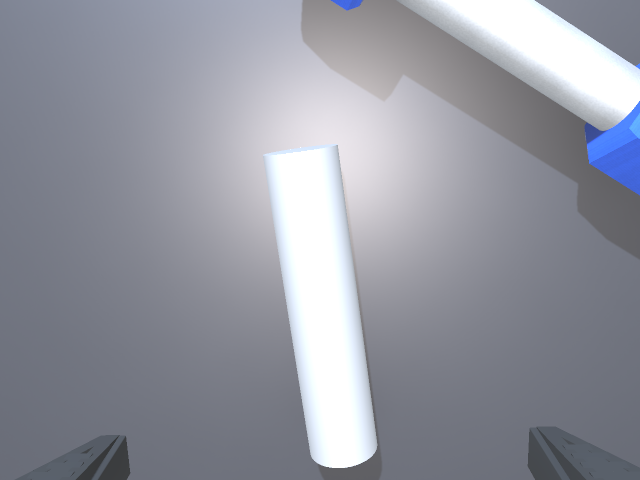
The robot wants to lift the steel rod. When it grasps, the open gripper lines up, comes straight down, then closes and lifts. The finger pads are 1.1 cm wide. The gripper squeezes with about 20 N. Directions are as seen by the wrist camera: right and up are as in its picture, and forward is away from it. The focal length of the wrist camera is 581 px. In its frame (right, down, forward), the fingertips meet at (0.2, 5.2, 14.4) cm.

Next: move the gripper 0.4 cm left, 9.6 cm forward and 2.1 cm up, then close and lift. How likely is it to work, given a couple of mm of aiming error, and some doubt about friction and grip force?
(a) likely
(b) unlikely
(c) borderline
c

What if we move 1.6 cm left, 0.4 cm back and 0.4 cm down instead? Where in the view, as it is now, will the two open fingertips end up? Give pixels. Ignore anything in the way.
(58, 476) and (467, 469)

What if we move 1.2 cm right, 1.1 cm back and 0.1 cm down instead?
(163, 474) and (596, 467)
